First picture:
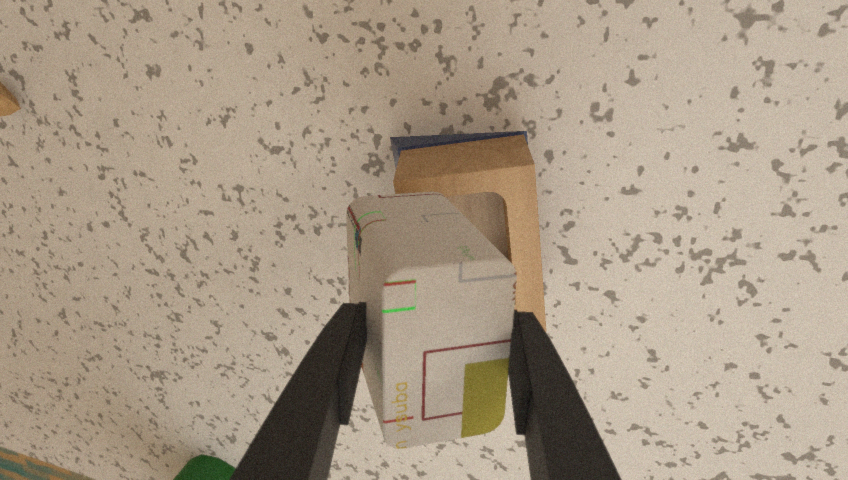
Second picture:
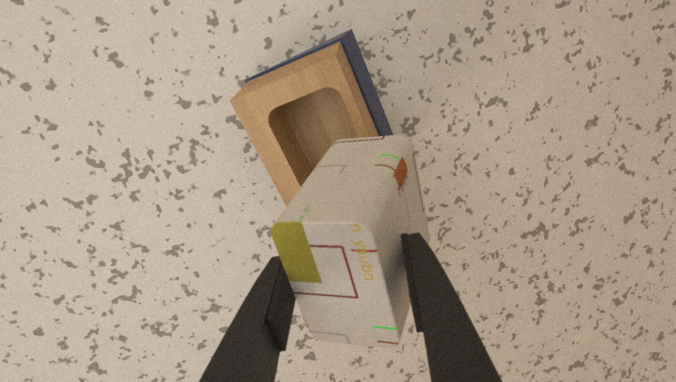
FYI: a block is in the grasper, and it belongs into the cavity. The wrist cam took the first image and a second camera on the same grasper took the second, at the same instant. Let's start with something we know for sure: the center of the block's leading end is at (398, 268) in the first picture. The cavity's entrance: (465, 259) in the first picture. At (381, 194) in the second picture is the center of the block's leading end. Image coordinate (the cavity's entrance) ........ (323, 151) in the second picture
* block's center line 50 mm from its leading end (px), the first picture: (437, 338)
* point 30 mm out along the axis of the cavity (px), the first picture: (466, 296)
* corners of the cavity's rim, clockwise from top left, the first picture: (409, 201), (505, 189), (517, 313), (430, 322)
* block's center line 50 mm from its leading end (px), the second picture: (346, 268)
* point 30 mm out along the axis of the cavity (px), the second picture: (318, 175)
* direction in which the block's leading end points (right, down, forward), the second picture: [0.33, -0.54, 0.77]
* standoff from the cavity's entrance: 34 mm
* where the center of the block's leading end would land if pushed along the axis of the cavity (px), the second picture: (379, 164)
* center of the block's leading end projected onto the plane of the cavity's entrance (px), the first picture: (405, 229)
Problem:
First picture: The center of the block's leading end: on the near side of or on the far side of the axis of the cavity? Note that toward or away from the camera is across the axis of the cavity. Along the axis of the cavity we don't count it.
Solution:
near side
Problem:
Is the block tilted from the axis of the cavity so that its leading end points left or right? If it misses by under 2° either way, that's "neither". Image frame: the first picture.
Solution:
left
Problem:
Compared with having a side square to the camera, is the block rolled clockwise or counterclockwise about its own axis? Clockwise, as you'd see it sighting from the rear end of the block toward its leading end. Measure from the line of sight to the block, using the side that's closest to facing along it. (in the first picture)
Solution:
clockwise
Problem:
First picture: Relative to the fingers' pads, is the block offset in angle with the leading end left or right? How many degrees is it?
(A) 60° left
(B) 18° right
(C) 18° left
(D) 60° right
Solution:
C
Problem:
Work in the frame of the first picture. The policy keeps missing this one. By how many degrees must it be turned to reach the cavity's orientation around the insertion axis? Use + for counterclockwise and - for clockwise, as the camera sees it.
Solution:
10°
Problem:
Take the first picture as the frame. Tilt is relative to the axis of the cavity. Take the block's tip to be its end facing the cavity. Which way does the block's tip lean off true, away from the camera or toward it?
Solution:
Away
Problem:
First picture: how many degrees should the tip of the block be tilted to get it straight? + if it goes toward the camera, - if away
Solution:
+5°
